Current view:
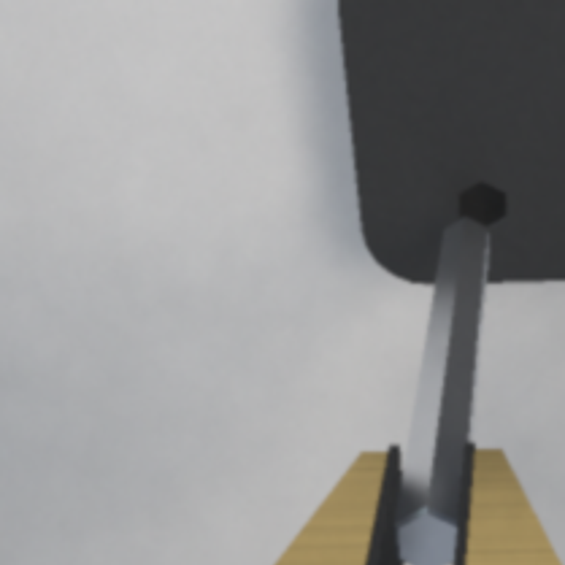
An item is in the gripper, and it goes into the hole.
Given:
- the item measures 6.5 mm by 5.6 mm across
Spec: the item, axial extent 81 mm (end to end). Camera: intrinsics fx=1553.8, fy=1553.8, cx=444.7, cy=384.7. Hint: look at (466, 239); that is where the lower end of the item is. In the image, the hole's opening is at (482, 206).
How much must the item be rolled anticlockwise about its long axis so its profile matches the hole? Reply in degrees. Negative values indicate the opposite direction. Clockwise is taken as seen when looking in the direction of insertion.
0
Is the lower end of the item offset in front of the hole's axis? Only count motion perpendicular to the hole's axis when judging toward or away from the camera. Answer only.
no
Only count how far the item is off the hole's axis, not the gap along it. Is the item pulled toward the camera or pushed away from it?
pushed
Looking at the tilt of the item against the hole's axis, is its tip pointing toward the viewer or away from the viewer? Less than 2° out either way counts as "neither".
away
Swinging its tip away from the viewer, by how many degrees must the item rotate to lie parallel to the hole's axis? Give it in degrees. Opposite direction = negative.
-12
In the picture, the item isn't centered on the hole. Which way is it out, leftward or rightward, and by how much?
Leftward, 1.8 mm
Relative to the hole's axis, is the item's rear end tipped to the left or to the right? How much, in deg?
1° left
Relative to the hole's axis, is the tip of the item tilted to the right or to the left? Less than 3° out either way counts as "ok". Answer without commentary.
ok
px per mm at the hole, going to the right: 7.5
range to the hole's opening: 20.7 cm
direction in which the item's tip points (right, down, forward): [0.05, -0.40, 0.92]
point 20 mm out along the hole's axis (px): (479, 285)
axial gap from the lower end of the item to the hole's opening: 5.2 mm
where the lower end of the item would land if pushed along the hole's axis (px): (467, 219)
